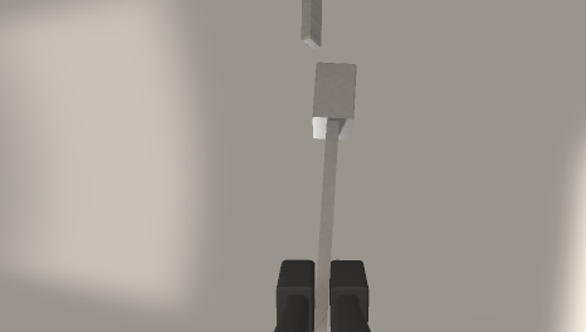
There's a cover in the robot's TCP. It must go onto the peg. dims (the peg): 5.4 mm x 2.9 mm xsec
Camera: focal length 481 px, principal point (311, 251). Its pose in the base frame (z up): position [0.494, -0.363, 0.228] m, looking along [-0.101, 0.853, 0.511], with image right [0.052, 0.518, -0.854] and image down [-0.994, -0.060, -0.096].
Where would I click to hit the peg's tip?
(311, 43)
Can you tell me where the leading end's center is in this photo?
(335, 76)
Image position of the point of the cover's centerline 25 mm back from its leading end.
(329, 176)
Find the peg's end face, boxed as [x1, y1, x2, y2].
[302, 38, 319, 49]
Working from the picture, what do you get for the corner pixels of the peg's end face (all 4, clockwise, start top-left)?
(302, 40), (309, 38), (319, 47), (313, 49)
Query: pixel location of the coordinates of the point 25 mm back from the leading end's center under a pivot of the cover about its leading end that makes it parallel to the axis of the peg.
(335, 177)
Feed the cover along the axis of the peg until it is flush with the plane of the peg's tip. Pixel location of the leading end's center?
(336, 38)
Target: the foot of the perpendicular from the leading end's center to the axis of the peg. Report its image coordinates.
(310, 81)
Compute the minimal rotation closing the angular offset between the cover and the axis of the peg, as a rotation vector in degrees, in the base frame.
[1, -2, -3]
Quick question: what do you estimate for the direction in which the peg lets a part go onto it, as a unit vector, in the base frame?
[0.97, 0.19, 0.16]
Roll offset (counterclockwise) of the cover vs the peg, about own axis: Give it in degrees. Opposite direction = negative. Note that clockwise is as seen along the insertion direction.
-32
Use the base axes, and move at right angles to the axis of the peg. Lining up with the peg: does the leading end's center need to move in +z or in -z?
+z
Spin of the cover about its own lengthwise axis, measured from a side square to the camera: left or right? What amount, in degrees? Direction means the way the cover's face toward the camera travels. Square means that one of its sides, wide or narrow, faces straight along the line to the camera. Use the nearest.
0°
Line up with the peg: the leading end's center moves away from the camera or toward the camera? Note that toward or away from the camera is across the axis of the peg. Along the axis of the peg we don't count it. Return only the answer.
Away
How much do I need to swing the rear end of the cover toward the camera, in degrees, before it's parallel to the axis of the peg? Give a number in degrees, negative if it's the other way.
-1
